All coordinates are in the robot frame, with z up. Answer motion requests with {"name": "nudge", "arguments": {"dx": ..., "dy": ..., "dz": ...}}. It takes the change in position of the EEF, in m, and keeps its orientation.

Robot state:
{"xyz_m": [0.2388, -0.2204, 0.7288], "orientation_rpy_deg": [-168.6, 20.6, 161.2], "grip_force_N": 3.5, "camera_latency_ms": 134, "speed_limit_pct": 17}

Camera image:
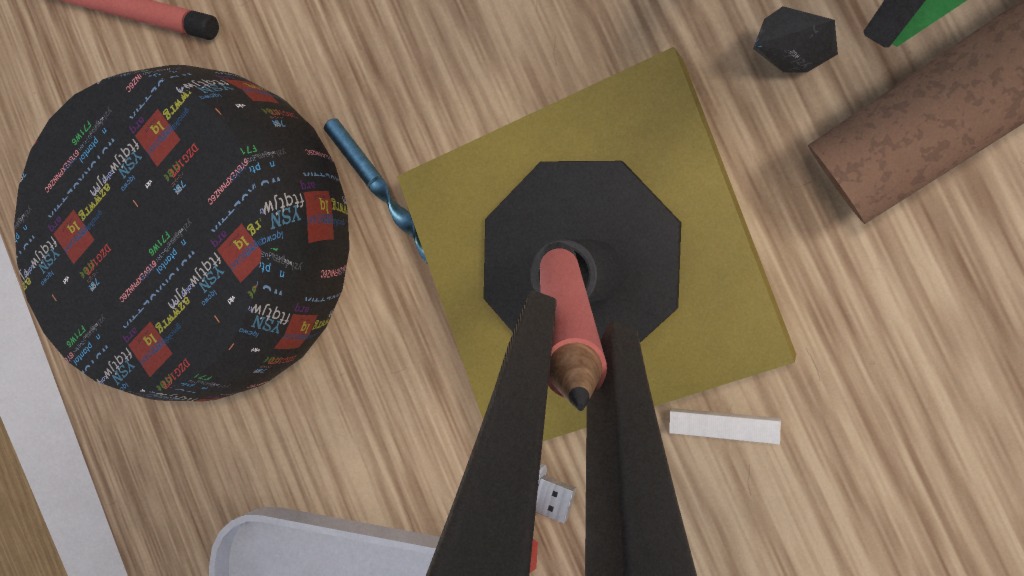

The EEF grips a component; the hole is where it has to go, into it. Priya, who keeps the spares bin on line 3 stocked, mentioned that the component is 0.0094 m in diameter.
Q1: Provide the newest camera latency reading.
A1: 134 ms
